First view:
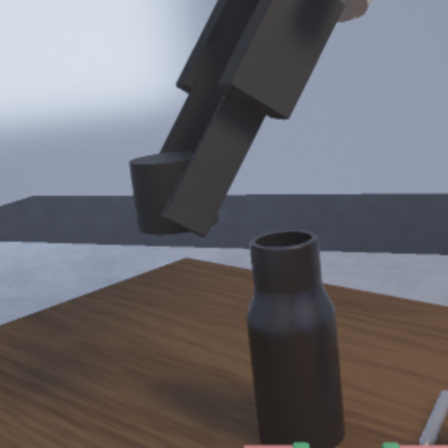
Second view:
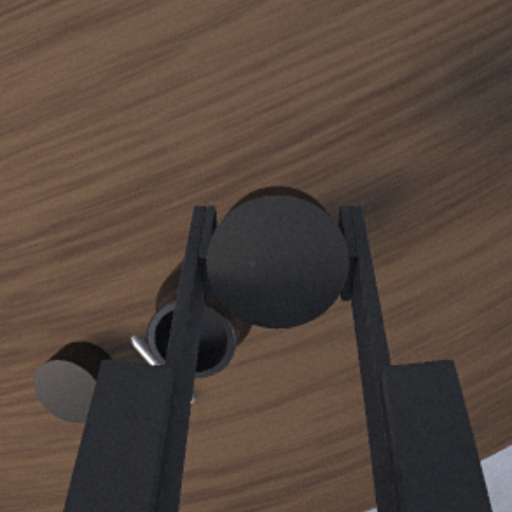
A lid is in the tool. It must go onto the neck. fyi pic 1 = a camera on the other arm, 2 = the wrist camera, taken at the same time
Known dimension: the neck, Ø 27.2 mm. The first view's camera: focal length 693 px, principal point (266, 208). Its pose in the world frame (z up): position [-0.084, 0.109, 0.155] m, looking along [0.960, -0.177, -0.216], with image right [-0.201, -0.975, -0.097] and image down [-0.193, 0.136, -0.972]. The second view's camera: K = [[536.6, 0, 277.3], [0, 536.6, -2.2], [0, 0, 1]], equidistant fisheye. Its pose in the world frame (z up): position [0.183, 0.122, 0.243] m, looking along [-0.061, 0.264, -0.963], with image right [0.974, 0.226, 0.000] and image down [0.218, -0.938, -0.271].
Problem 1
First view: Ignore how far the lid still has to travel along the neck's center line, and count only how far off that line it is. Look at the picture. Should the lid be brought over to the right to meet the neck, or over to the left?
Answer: right

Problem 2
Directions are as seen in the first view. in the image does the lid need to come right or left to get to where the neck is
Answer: right

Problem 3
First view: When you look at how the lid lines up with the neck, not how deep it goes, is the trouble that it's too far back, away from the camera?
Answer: Yes
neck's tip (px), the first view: (283, 239)
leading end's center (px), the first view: (178, 224)
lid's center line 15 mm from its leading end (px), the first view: (174, 187)
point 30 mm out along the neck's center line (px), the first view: (276, 163)
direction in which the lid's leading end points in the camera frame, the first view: [0.09, 0.97, 0.21]
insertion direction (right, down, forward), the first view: [0.10, 0.97, 0.22]
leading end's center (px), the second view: (277, 242)
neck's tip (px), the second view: (190, 340)
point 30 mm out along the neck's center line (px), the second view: (172, 379)
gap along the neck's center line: 7.7 mm
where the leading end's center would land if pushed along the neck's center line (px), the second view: (277, 238)
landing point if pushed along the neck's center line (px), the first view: (181, 242)

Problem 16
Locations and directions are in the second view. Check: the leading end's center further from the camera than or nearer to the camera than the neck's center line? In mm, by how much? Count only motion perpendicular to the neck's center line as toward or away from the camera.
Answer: 39.6 mm nearer

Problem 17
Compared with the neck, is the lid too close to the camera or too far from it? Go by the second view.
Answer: Too close
